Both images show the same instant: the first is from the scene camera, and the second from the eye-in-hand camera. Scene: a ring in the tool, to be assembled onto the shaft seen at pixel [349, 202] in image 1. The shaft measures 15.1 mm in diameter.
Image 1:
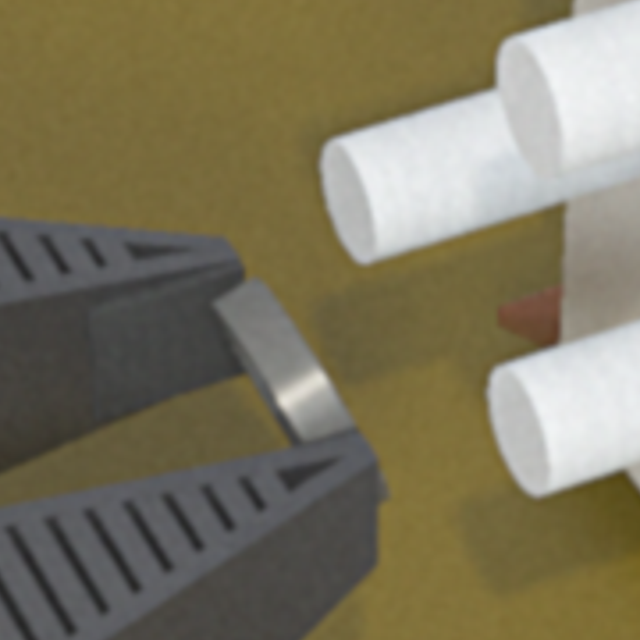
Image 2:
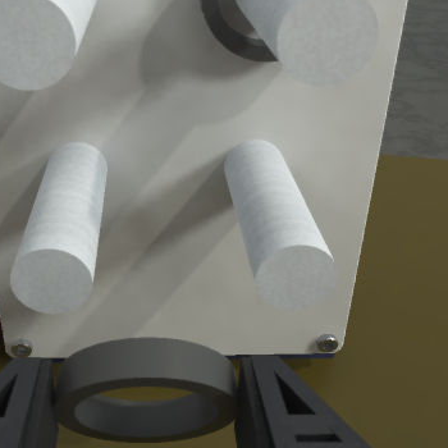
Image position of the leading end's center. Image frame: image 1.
(323, 387)
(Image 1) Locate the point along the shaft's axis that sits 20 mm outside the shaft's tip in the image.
(195, 250)
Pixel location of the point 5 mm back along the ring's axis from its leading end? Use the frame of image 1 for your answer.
(287, 409)
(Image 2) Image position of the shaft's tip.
(51, 282)
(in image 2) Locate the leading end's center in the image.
(146, 376)
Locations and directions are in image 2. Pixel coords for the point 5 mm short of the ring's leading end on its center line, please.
(146, 406)
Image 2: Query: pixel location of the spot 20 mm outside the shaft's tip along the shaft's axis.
(30, 372)
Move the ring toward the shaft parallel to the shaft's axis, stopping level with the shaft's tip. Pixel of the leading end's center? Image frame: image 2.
(146, 327)
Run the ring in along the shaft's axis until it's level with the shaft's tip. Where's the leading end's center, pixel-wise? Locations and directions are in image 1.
(411, 359)
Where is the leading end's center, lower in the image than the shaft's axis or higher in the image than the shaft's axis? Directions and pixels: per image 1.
Lower
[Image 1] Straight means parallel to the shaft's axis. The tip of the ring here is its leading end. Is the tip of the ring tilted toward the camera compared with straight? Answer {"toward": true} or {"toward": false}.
{"toward": true}
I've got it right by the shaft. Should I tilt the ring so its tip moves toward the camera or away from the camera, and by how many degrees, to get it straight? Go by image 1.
Tip away from the camera, 14°
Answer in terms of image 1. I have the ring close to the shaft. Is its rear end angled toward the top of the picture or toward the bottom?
Bottom
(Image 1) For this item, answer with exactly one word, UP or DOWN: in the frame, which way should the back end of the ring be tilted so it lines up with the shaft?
UP
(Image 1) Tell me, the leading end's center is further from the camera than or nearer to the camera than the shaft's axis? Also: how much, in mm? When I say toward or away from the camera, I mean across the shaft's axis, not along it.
Nearer, 4.9 mm
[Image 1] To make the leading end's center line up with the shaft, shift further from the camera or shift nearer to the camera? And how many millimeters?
Further, 4.9 mm
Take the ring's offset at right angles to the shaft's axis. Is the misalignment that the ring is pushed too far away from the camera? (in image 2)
Yes
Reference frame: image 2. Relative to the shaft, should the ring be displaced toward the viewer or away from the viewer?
Toward the viewer
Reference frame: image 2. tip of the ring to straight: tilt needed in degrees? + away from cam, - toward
+20°
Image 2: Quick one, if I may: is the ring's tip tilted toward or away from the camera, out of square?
Toward
